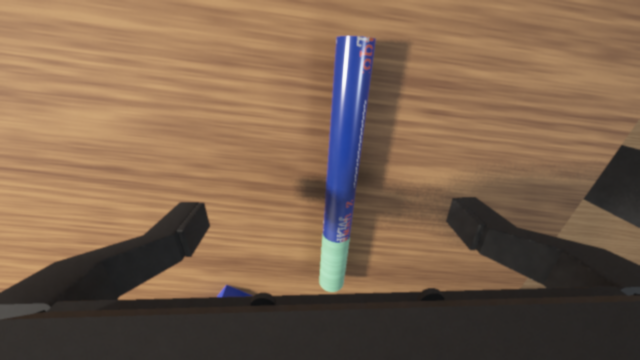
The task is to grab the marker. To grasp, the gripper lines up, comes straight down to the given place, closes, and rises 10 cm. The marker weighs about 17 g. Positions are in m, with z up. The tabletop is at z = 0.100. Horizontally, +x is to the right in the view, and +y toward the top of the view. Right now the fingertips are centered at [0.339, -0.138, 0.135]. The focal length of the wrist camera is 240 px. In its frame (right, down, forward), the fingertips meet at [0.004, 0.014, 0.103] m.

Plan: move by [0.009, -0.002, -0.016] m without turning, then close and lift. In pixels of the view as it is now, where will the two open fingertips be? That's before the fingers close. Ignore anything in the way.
[240, 199] and [449, 195]

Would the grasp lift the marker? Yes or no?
No
